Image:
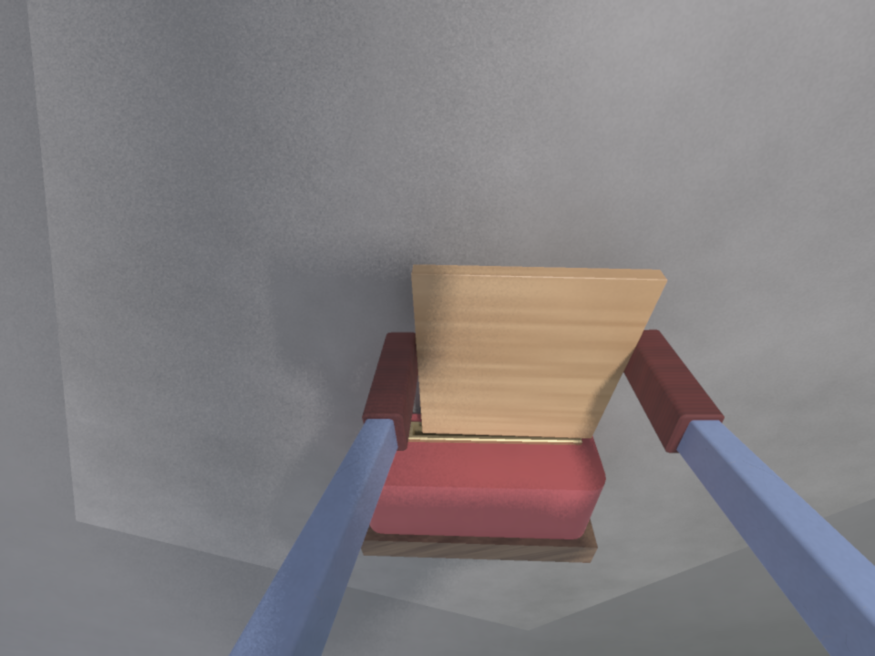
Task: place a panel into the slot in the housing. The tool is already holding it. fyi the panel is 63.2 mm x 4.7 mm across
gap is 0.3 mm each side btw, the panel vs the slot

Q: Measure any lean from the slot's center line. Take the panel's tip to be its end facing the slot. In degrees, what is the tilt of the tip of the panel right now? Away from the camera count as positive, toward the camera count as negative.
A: +4°
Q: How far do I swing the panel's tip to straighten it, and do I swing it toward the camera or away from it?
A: 4°, toward the camera
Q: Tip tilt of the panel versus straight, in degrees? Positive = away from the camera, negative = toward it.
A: +4°
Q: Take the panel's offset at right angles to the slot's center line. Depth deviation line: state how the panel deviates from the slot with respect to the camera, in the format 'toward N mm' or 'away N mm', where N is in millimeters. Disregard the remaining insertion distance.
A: toward 1.9 mm
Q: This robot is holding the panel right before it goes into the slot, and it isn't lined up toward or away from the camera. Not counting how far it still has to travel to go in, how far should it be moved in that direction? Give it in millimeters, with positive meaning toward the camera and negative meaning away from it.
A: -1.9 mm
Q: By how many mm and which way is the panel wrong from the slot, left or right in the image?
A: 4.7 mm right
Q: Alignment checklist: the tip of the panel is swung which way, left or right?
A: left
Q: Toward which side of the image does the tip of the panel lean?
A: Left
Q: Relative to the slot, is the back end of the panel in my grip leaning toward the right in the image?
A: Yes
